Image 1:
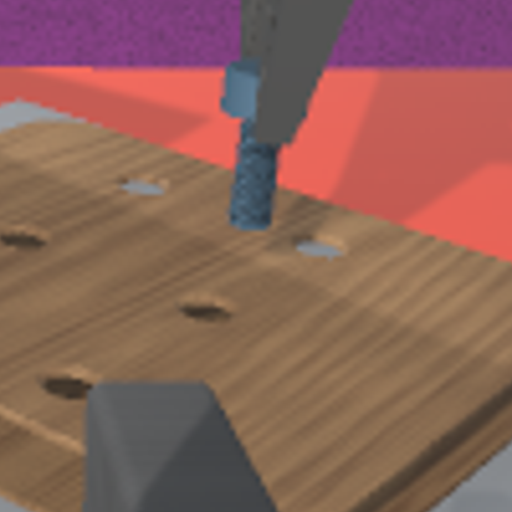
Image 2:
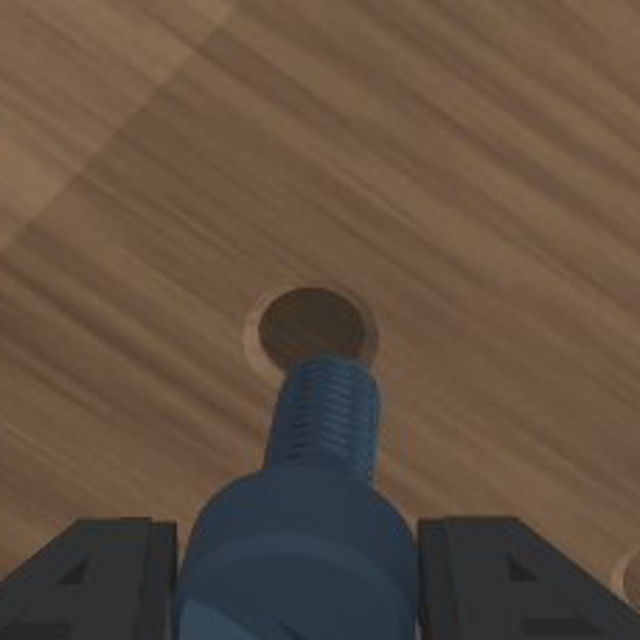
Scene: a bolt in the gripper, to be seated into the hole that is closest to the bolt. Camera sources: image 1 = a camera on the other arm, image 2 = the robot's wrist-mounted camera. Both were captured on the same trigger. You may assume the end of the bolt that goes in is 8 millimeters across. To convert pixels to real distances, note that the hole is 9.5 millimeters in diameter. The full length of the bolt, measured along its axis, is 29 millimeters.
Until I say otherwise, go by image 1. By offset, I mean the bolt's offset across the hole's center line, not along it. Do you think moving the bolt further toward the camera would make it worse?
Yes
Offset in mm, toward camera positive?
1.1 mm
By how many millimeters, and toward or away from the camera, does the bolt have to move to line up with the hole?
1.1 mm away from the camera.
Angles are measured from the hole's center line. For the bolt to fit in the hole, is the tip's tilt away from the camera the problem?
No
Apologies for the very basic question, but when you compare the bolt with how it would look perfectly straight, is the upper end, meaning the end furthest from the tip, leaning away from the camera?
Yes
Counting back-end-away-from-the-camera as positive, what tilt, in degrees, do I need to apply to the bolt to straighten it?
-4 degrees
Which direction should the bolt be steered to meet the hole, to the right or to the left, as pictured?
It should be steered to the left.
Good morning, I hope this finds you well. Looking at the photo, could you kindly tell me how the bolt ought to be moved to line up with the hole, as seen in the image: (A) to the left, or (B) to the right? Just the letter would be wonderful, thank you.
A
